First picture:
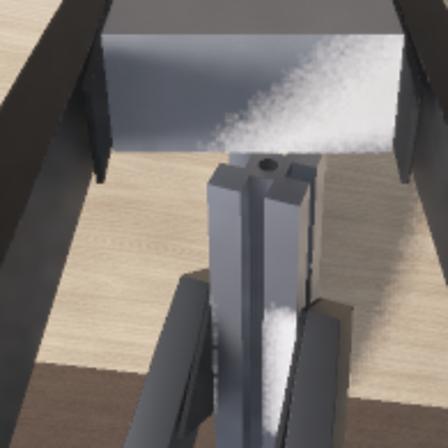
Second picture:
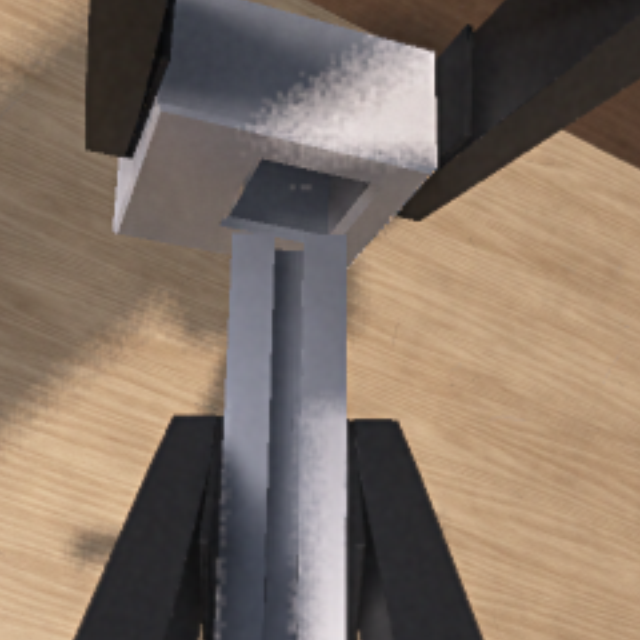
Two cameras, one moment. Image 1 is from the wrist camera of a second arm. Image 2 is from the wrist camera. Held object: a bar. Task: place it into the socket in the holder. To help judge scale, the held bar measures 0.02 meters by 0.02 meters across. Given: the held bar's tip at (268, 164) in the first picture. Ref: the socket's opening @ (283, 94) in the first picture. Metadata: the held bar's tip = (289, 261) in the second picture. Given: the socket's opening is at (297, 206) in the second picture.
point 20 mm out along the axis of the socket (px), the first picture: (281, 170)
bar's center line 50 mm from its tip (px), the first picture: (266, 328)
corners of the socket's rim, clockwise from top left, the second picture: (262, 164), (372, 189), (328, 243), (228, 223)
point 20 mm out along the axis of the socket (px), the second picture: (295, 300)
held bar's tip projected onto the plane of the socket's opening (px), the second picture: (290, 191)
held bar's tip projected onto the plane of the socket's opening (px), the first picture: (268, 107)

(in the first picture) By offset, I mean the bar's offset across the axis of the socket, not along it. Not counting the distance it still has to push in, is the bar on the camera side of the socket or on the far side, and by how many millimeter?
On the camera side, 4.6 mm.

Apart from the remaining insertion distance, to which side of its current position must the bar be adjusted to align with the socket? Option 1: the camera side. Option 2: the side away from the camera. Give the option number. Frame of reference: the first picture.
2

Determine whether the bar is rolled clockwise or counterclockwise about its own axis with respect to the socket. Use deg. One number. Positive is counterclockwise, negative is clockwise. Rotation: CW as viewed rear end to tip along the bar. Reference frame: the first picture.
19

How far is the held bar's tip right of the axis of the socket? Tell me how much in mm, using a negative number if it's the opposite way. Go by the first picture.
-2.9

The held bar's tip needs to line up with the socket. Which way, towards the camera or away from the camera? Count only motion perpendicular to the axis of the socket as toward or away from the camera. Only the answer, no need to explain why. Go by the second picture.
away

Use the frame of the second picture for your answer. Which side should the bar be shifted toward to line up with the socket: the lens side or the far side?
the far side
